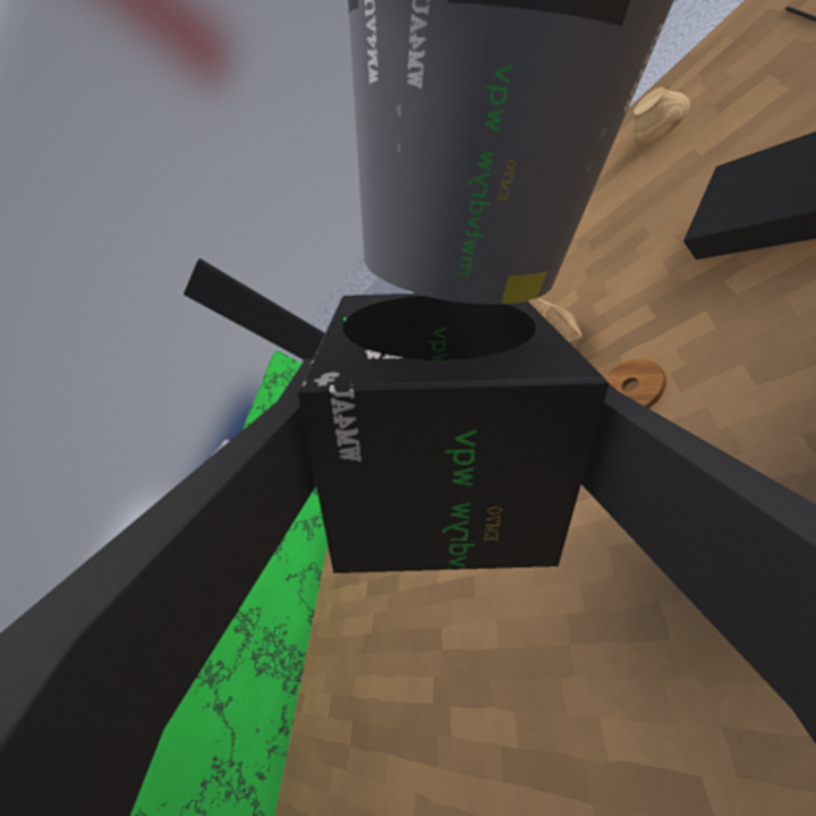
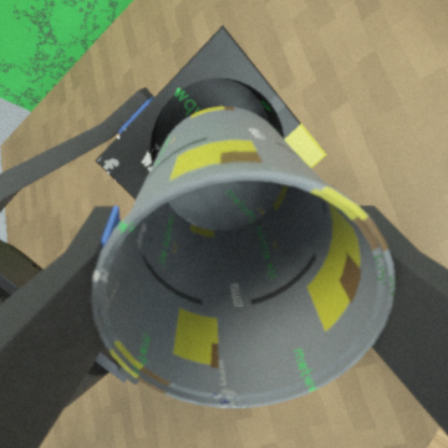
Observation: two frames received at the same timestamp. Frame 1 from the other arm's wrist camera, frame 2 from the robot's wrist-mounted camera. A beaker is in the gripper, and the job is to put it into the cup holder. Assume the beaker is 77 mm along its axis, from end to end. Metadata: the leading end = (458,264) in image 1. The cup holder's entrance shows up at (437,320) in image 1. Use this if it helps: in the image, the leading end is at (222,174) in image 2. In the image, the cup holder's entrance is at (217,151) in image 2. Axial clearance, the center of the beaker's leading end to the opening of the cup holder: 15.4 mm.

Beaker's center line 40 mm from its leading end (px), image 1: (495,45)
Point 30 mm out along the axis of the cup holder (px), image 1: (439,197)
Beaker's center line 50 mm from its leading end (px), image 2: (232,246)
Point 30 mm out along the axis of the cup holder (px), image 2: (223,166)
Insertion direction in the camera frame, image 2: [-0.01, -0.41, 0.91]
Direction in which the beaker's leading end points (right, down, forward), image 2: [0.00, -0.56, 0.83]
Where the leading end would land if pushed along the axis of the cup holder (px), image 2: (219,166)
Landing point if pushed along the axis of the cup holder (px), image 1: (455,324)

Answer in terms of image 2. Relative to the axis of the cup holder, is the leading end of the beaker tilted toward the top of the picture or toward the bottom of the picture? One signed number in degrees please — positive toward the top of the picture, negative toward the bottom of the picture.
10

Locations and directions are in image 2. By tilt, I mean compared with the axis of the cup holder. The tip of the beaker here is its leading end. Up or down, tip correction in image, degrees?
Down 10°

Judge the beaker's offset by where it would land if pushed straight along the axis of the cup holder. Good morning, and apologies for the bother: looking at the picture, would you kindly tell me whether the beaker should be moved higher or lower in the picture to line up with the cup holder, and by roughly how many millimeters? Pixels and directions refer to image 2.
Higher, by 5.5 mm

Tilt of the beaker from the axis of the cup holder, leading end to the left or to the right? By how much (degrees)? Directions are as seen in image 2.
Right, 1 degree
